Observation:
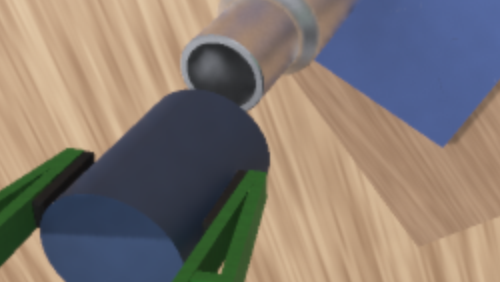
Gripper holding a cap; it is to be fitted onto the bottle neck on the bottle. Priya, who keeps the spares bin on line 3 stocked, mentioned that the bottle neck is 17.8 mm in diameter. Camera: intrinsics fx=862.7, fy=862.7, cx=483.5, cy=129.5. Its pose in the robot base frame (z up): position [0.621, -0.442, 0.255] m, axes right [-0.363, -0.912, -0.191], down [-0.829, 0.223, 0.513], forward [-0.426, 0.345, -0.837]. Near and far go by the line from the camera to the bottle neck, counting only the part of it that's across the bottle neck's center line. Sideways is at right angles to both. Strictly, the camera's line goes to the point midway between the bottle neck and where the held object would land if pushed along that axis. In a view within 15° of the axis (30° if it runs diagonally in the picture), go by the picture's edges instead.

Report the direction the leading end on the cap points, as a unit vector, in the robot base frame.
[0.00, 0.00, -1.00]

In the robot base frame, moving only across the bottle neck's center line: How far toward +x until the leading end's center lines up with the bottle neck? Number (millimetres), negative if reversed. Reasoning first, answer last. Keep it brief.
Move to the right ≈ -6.9 mm, along [-0.91, -0.42, 0.00]
Move away from the viewer ≈ 4.8 mm, along [-0.42, 0.91, 0.00]
x: -6.9 × -0.91 + 4.8 × -0.42 = 4.3 mm
Answer: 4.3

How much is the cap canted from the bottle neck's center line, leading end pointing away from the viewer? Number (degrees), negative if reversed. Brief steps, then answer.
Leading end at [209, 144]
30 mm back along its center line: [116, 252]
If it were straight, that would be at [116, 252]
The difference has a component of 0.2 px toward the viewer
At about 4.54 px/mm, that's 0.2 / 4.54 = 0.0 mm
Its rear end leans asin(0.0 / 30) = 0° that way
Answer: 0

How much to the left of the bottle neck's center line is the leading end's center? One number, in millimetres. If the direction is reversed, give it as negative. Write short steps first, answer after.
Leading end at [209, 144], bottle neck at [221, 75]
Gap along the axis ≈ 22.3 mm
Pushed straight on, it lands at [261, 85]
Its miss has a component of 36.0 px to the right
Scale that way ≈ 5.19 px/mm
Offset = 36.0 / 5.19 = 6.9 mm
Answer: -6.9

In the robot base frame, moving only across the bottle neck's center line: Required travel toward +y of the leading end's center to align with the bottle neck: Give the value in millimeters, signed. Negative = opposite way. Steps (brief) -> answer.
Move to the right ≈ -6.9 mm, along [-0.91, -0.42, 0.00]
Move away from the viewer ≈ 4.8 mm, along [-0.42, 0.91, 0.00]
y: -6.9 × -0.42 + 4.8 × 0.91 = 7.3 mm
Answer: 7.3

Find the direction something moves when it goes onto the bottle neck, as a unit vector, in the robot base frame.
[0.00, 0.00, -1.00]

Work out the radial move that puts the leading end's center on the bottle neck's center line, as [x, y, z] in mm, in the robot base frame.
[4.3, 7.2, 0.0]
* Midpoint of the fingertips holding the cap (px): [167, 172]
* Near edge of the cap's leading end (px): [244, 108]
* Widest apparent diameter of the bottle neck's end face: 93 px
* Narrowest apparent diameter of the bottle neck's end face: 70 px
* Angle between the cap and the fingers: 8°
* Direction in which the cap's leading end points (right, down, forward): [0.19, -0.51, 0.84]
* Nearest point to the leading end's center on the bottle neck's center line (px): [165, 133]
